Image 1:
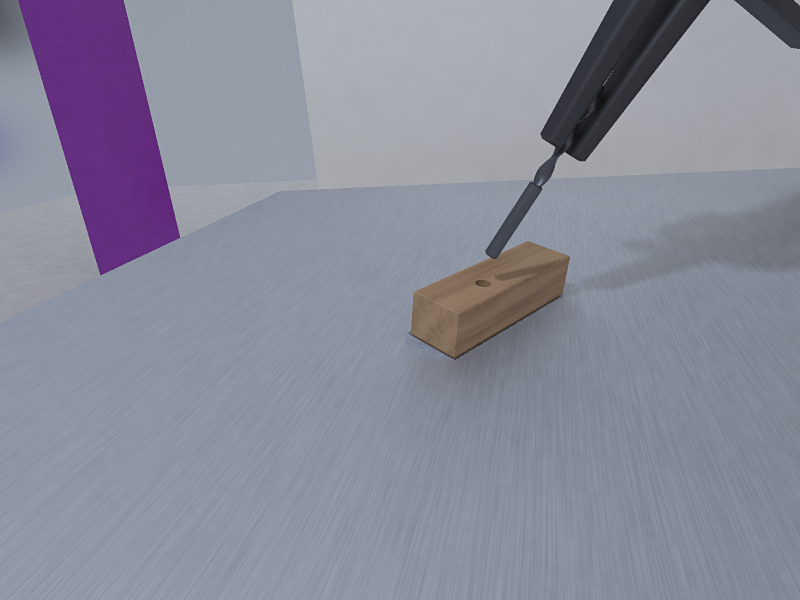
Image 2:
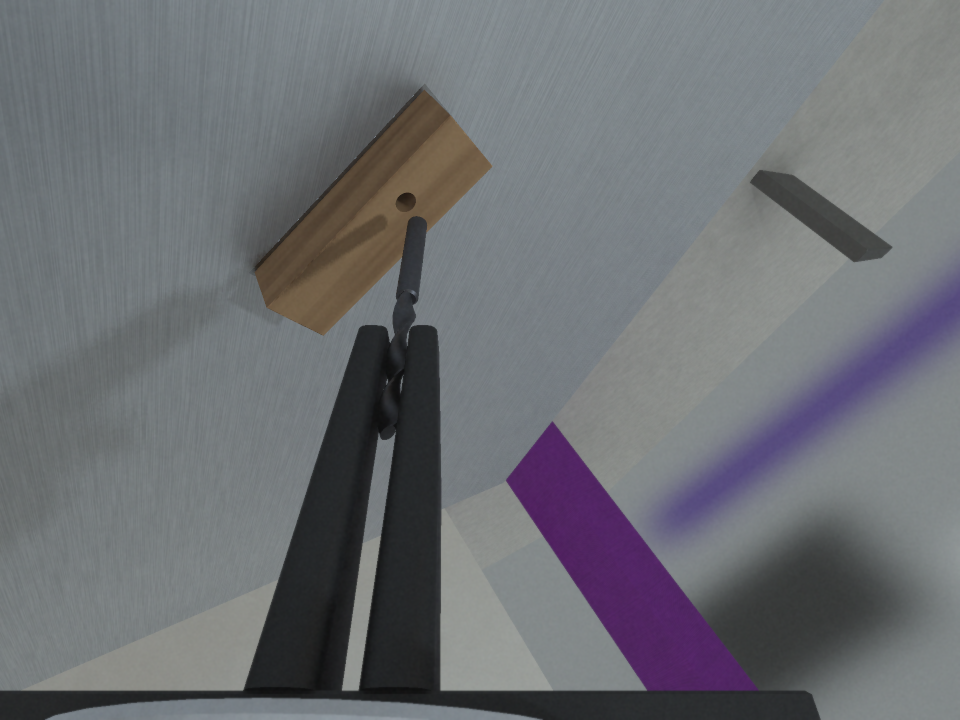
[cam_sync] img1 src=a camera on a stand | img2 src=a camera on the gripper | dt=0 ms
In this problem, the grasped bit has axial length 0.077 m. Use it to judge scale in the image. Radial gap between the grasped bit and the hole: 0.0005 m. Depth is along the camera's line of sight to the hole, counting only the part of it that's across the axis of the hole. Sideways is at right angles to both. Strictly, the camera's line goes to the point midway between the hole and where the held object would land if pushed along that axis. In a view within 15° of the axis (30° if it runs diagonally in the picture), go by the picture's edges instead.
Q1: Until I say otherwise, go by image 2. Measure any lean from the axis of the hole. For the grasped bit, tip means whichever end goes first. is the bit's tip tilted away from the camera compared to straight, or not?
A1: yes

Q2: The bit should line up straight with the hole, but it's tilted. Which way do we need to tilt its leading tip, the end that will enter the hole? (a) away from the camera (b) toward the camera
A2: b

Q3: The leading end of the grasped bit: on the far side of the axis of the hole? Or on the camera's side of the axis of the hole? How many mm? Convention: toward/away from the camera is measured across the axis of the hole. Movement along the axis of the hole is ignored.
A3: 1 mm to the camera's side

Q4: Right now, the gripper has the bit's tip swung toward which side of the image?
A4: Right

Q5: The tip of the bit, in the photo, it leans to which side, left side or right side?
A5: right
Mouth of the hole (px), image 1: (483, 283)
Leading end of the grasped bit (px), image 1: (490, 255)
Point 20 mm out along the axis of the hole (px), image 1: (488, 241)
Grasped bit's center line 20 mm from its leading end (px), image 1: (516, 215)
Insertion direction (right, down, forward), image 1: [-0.04, 0.87, 0.48]
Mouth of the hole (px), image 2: (405, 202)
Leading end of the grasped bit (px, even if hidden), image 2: (417, 223)
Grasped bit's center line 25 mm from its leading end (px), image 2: (410, 275)
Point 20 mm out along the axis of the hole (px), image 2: (429, 235)
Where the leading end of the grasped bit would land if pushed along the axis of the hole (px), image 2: (401, 201)
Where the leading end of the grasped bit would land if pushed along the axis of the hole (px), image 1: (486, 284)
